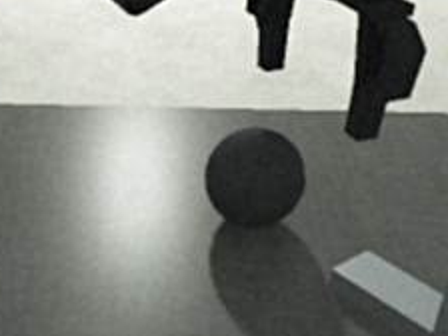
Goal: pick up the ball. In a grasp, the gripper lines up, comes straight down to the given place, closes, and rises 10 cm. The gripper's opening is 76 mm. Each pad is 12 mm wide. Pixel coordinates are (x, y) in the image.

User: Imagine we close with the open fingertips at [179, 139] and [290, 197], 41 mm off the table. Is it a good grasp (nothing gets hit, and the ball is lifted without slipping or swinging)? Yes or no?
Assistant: No
